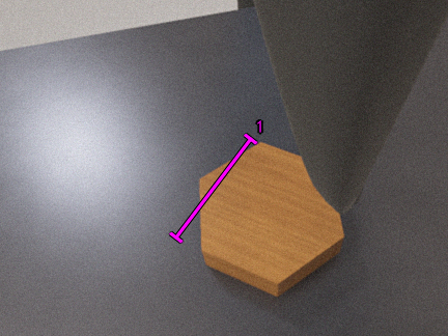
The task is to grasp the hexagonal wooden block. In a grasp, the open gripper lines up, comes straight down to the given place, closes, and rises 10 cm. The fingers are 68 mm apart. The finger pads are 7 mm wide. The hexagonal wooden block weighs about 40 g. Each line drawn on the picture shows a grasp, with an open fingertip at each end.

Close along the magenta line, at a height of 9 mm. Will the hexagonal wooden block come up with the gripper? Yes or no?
No
